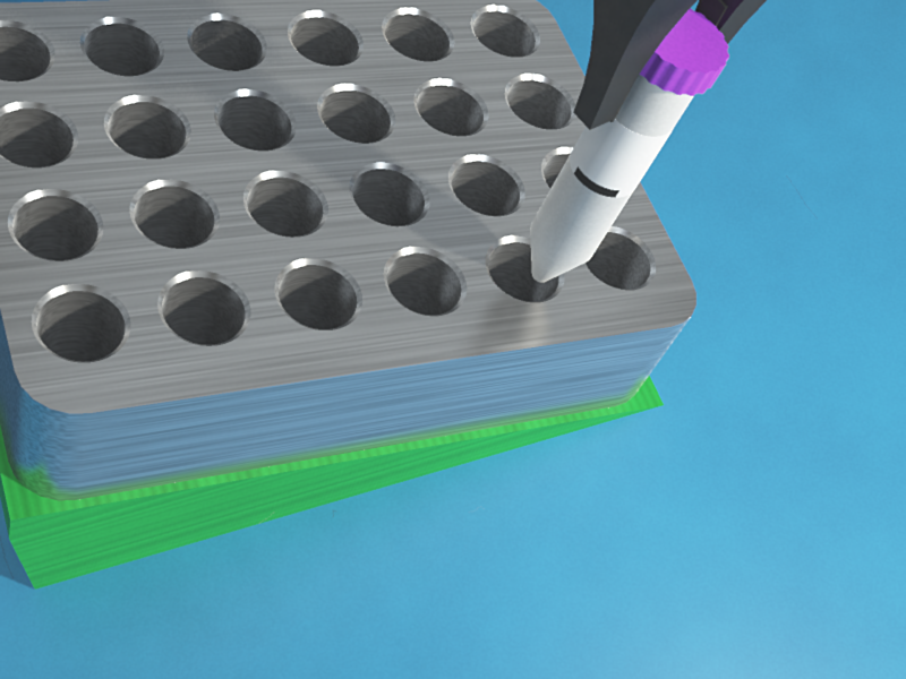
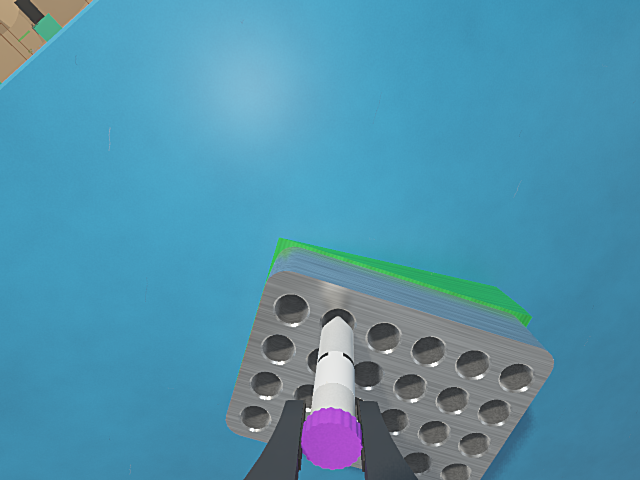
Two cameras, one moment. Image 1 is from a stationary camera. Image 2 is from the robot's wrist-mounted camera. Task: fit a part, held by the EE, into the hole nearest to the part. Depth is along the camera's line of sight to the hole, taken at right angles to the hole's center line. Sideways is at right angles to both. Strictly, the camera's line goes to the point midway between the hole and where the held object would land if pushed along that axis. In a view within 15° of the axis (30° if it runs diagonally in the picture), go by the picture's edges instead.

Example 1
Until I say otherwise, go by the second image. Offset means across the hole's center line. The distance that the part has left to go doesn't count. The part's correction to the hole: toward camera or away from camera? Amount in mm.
Away from camera, 4.3 mm.

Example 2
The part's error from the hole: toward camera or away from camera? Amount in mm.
Toward camera, 4.3 mm.

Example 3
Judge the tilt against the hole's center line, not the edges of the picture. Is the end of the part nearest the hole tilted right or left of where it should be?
right

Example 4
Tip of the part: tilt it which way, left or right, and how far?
2.1° to the left
